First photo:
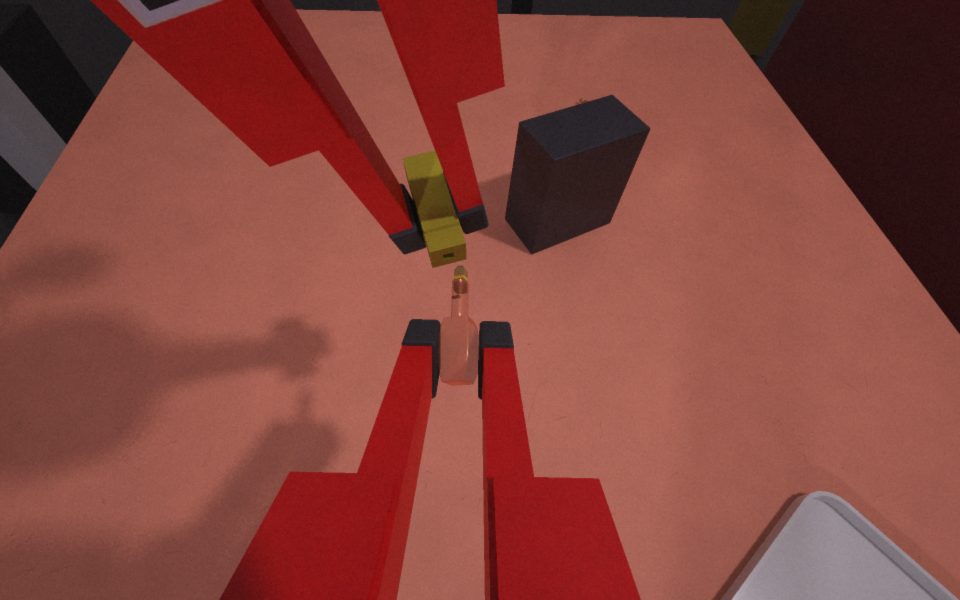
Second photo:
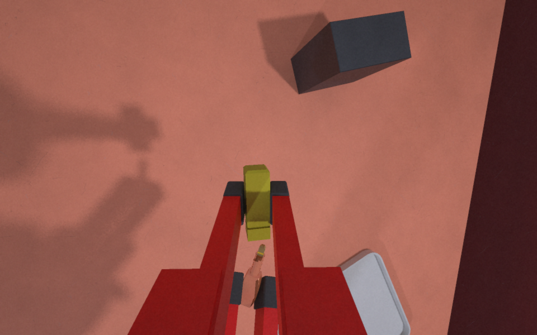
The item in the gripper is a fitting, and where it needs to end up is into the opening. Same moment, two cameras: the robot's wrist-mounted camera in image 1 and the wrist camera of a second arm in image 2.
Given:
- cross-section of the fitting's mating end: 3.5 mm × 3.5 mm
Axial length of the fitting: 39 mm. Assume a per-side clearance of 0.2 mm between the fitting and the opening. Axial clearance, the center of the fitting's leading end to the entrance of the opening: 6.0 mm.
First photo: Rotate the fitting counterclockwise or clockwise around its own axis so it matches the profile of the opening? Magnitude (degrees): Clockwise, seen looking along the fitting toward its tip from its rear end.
Unclear from this view: probably between 27° clockwise and 18° counterclockwise. A closer look or another angle would help.
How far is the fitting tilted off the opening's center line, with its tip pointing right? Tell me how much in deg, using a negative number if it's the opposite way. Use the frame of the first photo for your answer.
17
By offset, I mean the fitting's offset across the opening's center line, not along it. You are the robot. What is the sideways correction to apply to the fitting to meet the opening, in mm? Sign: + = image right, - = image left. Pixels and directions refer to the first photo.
-3 mm
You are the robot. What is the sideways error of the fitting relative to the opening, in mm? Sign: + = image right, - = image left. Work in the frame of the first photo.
+3 mm
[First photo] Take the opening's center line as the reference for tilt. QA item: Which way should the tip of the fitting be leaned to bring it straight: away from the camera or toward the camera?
The tip should be leaned 3° toward the camera.
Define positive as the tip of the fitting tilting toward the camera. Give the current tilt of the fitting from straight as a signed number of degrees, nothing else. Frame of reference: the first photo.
-3
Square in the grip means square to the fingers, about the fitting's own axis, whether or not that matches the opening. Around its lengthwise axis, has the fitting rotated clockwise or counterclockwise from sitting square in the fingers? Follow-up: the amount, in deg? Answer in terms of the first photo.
Hard to tell from this view: probably between 6° clockwise and 39° counterclockwise. I'd look again from closer, or from another side.
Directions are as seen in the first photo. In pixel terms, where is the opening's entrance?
(448, 256)
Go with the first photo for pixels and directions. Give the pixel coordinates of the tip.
(461, 266)
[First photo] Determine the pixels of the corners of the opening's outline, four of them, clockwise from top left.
(442, 254), (454, 252), (454, 257), (443, 259)
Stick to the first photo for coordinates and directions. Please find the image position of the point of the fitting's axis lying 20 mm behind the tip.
(459, 323)
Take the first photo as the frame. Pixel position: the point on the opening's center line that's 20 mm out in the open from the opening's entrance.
(464, 309)
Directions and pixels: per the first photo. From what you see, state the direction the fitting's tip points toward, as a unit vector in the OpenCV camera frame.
[0.01, -0.93, 0.36]
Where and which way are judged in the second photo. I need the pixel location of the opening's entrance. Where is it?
(257, 234)
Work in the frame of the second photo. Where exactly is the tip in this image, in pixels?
(263, 245)
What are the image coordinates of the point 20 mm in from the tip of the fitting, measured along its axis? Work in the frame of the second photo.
(253, 274)
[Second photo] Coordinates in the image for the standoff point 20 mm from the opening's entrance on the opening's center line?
(258, 263)
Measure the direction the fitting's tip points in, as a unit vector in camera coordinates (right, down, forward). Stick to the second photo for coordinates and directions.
[0.28, -0.94, -0.21]
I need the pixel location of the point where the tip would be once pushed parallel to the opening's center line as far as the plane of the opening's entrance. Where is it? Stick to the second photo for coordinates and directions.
(263, 235)
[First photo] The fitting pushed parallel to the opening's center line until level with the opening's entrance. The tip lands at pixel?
(456, 251)
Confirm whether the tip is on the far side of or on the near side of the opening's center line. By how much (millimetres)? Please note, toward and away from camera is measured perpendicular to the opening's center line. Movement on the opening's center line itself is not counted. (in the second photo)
2 mm to the near side
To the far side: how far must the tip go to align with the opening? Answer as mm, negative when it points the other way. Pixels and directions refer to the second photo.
2
